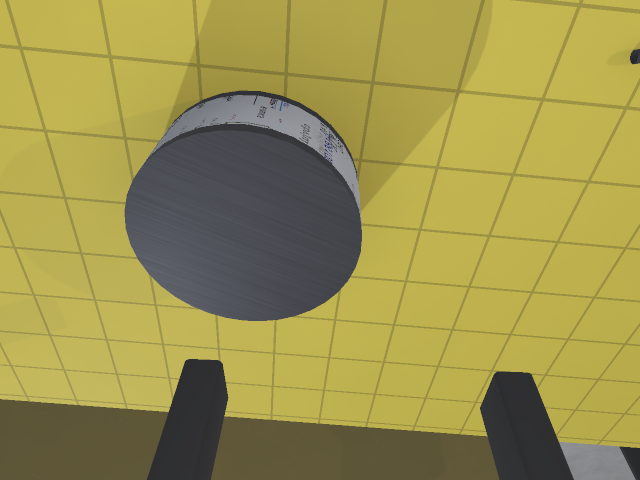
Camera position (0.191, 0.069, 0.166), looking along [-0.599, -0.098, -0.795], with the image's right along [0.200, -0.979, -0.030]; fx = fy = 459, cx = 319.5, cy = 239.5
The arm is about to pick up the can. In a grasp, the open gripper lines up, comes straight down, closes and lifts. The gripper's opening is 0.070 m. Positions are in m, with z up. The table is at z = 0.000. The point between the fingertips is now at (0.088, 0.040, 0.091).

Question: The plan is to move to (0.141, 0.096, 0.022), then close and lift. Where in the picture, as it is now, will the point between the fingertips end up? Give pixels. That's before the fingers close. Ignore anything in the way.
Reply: (216, 65)

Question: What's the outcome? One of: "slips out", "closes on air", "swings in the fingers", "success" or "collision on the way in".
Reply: closes on air
